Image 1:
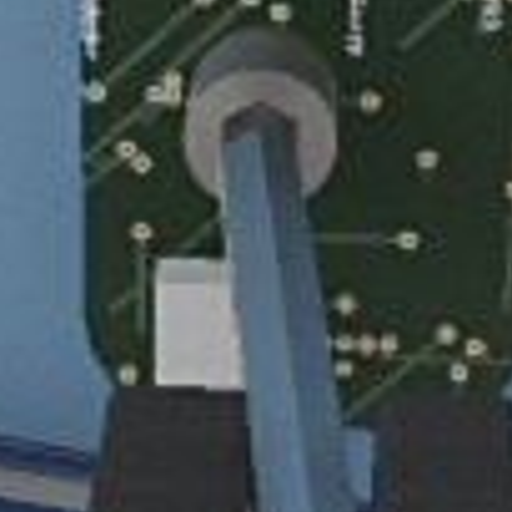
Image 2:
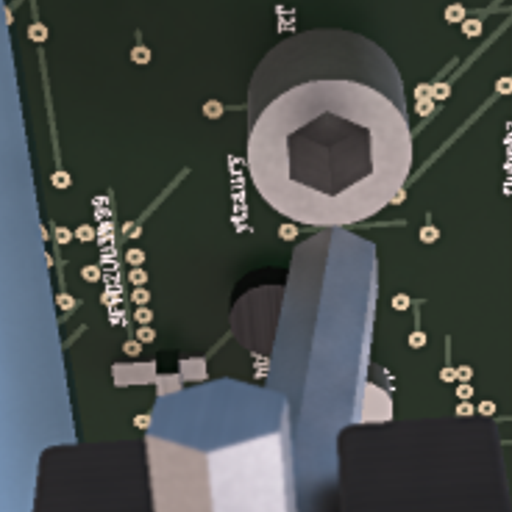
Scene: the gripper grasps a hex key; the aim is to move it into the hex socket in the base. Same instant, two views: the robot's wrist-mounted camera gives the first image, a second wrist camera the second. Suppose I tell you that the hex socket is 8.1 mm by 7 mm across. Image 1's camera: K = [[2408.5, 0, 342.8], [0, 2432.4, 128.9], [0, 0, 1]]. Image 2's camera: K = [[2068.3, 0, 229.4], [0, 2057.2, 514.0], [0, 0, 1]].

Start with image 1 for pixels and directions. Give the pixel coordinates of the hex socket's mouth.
[260, 140]
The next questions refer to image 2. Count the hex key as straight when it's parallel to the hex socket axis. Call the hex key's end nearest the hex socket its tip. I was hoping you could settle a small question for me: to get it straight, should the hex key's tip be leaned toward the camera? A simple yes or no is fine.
Yes
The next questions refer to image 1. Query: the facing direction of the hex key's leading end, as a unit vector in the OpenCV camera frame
[-0.10, -0.49, 0.87]
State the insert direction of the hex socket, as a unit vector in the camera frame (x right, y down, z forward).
[0.01, -0.40, 0.91]
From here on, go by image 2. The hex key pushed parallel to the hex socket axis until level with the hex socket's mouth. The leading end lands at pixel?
[330, 190]
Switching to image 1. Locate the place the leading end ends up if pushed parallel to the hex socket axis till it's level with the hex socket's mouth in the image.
[262, 105]
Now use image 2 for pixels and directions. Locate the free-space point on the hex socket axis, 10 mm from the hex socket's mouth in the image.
[334, 213]
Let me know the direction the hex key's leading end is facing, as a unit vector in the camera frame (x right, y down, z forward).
[0.12, -0.54, 0.84]
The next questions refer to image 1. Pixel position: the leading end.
[257, 163]
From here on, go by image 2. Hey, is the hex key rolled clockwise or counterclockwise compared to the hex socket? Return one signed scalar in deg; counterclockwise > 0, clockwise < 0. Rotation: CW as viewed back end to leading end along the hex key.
0
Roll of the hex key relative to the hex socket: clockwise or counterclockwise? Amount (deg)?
0°
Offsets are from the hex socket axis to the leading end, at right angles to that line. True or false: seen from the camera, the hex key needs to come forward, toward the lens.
True
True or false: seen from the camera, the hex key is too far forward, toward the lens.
False
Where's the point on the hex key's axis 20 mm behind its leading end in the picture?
[316, 384]
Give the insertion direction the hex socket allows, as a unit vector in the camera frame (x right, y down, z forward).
[0.00, -0.61, 0.79]
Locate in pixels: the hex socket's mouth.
[329, 154]
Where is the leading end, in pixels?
[336, 264]
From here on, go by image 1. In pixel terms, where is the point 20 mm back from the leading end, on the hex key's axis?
[274, 294]
